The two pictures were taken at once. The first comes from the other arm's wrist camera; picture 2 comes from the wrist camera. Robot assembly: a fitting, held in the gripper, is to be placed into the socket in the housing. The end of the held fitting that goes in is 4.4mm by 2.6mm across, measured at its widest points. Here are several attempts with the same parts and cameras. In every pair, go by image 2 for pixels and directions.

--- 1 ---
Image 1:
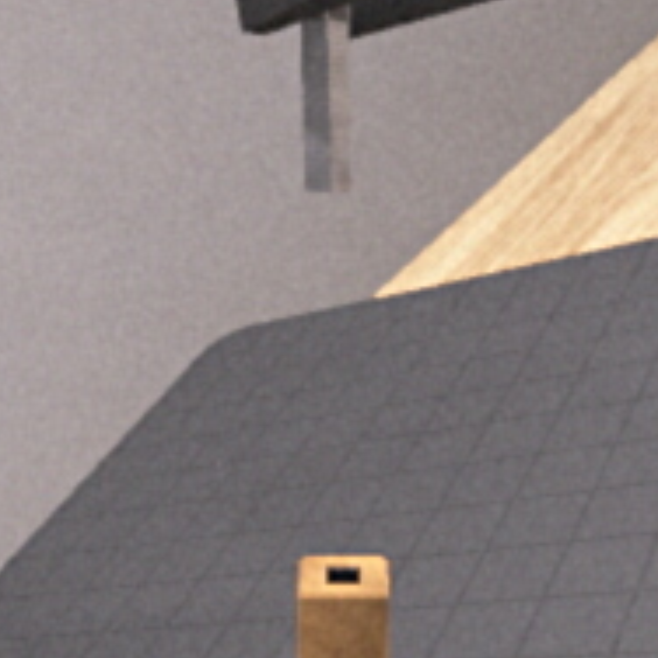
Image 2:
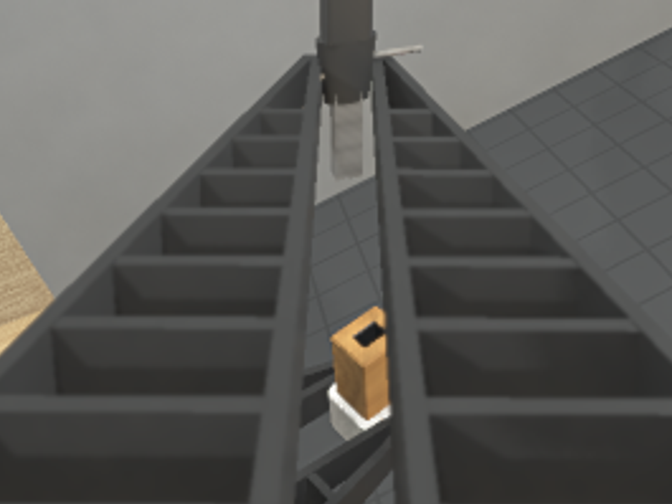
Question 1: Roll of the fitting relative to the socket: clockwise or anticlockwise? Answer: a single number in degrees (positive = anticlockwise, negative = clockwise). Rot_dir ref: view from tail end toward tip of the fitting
-23.0
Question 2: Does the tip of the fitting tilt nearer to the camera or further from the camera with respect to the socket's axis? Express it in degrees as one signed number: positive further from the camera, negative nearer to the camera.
-4.0
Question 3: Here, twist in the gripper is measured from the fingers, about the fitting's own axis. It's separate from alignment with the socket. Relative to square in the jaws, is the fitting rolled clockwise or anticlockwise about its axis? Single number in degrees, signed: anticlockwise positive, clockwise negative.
+17.3

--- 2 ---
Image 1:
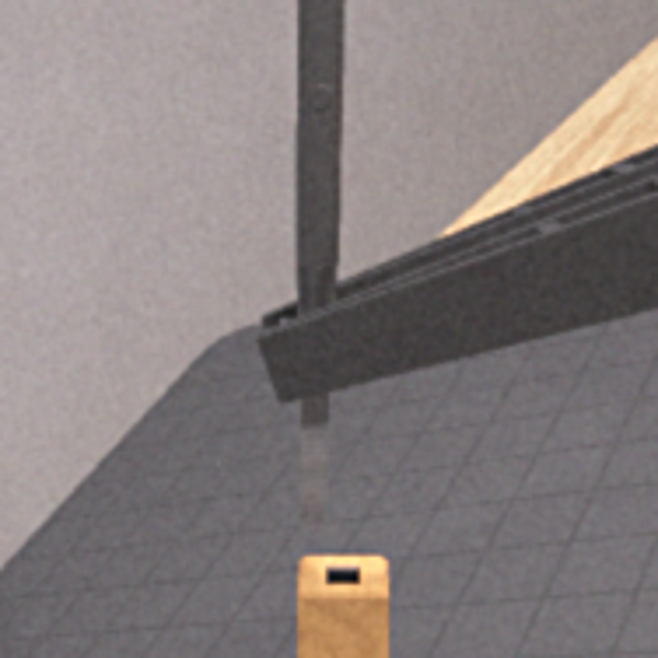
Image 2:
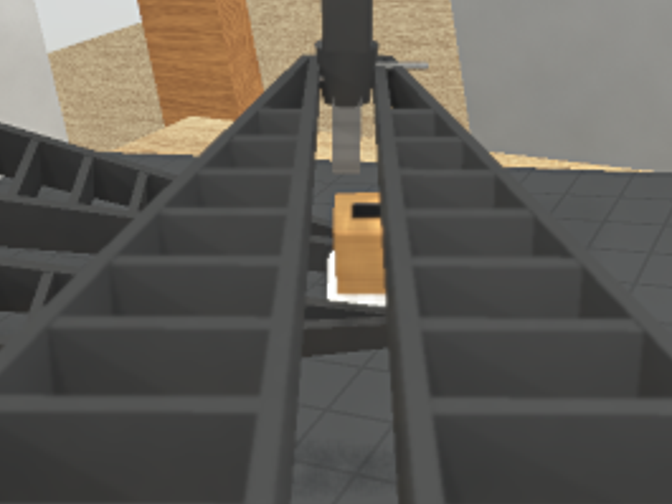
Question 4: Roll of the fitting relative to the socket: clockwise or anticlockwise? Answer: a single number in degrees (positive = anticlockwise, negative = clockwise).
+1.0
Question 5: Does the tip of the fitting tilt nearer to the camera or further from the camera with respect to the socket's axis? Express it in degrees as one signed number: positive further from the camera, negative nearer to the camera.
+1.5
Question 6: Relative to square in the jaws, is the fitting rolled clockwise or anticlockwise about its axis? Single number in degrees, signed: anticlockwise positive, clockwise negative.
0.0

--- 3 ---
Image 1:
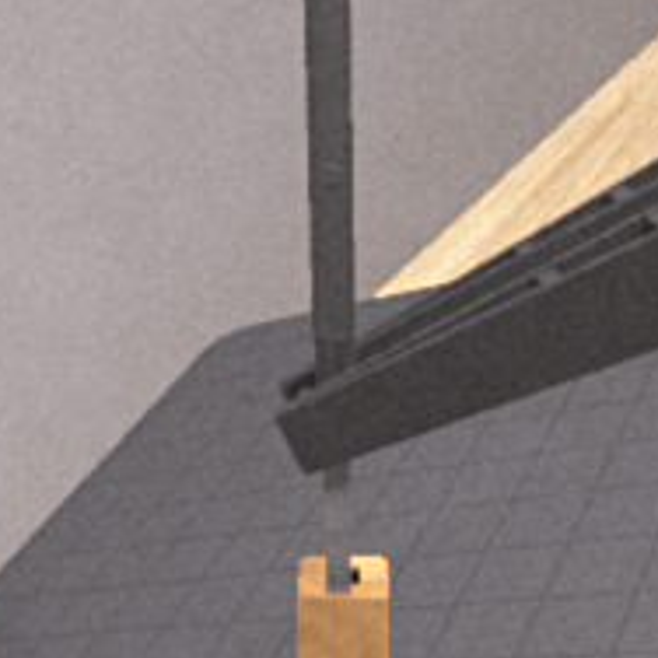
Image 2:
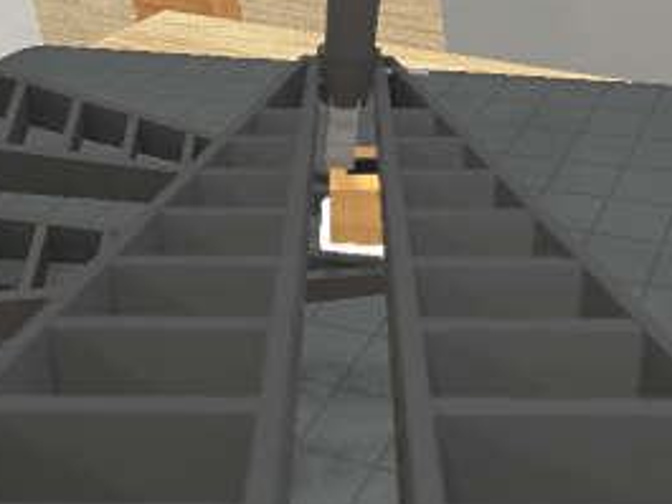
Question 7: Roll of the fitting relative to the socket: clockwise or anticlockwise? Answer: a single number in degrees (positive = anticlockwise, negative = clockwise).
0.0
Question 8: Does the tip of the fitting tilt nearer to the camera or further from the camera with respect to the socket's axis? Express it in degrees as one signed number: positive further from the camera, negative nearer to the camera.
-1.1
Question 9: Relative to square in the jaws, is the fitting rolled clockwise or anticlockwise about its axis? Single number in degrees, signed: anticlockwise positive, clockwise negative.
0.0

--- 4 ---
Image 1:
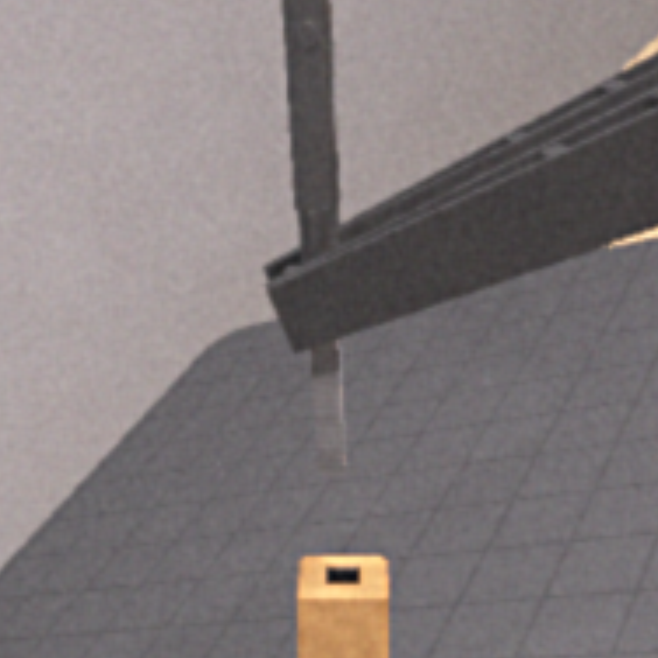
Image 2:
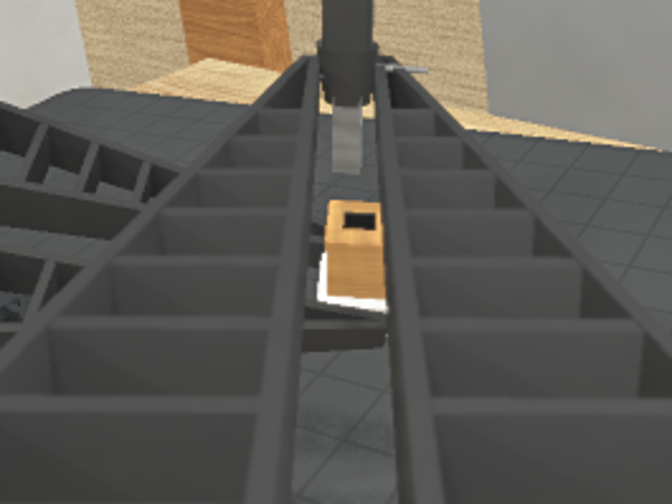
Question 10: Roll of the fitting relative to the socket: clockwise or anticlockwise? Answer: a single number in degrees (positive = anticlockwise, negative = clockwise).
-1.5
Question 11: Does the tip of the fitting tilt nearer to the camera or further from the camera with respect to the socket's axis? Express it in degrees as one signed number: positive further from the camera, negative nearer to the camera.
-2.8
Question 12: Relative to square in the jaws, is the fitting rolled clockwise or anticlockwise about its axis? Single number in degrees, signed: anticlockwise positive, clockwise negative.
-5.5

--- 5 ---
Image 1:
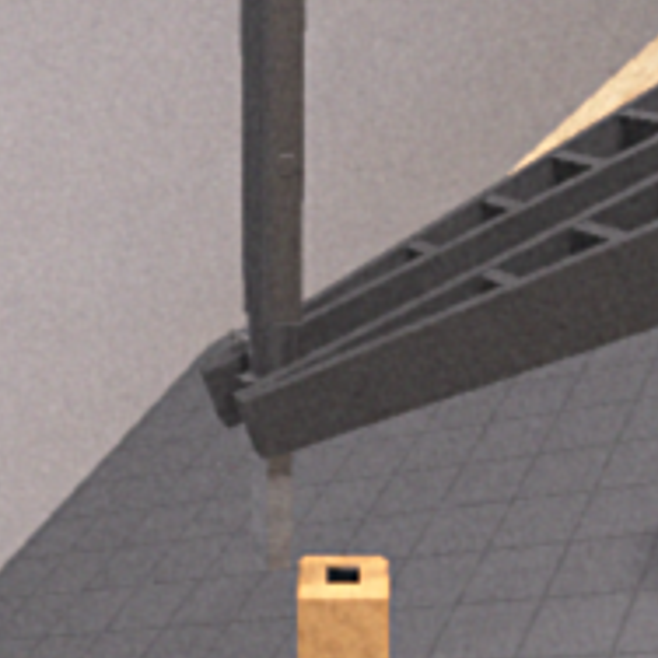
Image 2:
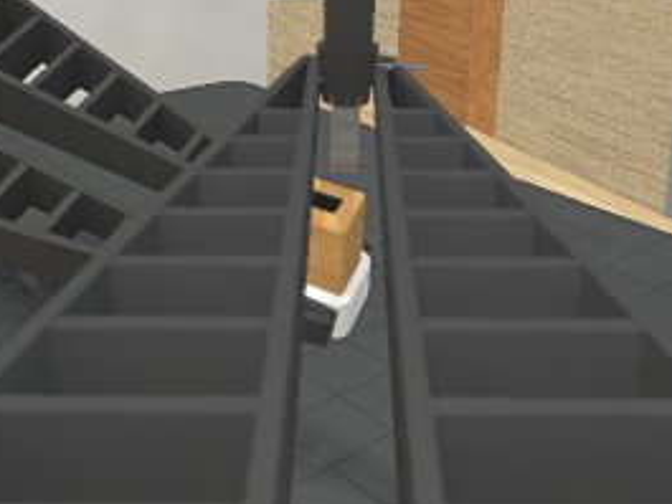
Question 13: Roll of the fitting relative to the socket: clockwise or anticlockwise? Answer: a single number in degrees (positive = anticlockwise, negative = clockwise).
+22.4
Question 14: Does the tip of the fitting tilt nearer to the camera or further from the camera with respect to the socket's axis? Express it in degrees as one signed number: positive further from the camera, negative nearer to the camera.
+1.2
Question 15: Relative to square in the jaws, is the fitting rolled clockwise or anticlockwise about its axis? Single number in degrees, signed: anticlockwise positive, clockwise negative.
0.0

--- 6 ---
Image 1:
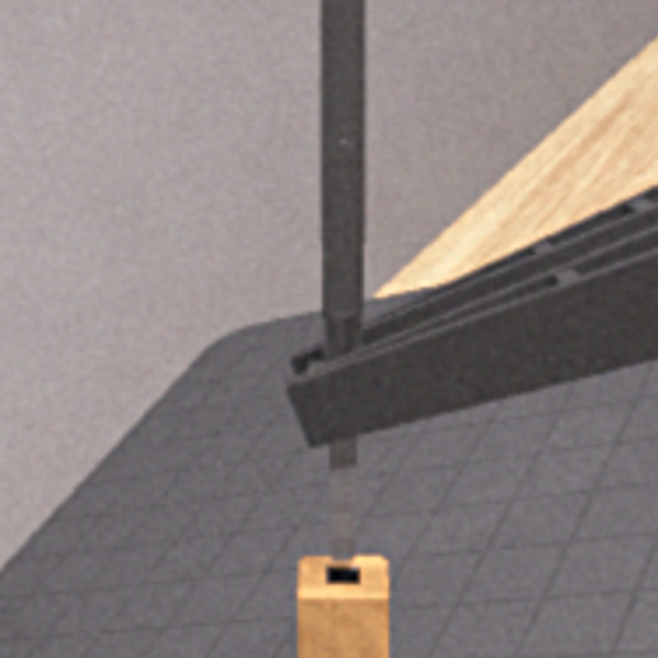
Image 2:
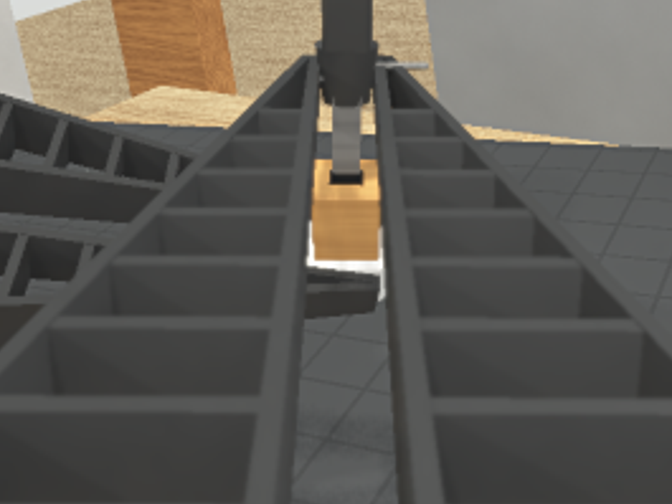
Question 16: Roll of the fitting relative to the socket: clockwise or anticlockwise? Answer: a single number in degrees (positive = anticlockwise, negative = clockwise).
0.0
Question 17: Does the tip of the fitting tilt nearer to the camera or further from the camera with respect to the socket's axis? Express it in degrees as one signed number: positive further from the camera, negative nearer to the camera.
0.0
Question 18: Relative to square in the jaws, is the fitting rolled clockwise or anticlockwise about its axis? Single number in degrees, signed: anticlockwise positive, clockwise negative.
0.0
